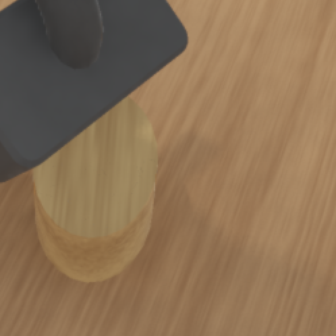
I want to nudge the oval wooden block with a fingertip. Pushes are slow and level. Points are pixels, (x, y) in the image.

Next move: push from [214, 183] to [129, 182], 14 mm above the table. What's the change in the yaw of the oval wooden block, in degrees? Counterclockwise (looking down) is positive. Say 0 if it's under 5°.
0
